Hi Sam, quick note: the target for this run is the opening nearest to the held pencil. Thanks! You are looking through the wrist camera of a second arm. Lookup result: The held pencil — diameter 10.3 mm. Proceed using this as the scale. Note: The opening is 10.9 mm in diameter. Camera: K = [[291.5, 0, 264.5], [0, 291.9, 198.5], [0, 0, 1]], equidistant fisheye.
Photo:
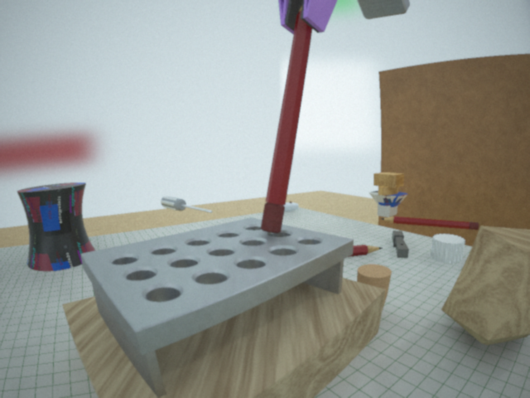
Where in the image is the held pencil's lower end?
(270, 231)
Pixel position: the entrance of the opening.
(280, 233)
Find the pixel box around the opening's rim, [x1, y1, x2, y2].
[269, 230, 290, 236]
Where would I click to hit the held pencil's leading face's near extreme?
(270, 232)
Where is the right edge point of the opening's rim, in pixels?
(290, 233)
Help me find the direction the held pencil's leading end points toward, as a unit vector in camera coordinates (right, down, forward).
[-0.17, 0.99, 0.00]
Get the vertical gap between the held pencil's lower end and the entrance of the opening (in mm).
1
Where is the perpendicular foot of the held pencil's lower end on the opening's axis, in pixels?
(280, 231)
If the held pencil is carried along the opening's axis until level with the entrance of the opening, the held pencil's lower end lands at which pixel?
(270, 233)
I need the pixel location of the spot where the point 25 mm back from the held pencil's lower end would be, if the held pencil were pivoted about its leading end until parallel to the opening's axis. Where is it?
(269, 181)
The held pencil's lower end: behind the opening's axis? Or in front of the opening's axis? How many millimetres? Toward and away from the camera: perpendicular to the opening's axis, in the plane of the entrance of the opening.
1 mm in front
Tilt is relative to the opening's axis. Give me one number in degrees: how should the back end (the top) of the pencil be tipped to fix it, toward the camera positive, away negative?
+9°
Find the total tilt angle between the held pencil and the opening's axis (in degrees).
14
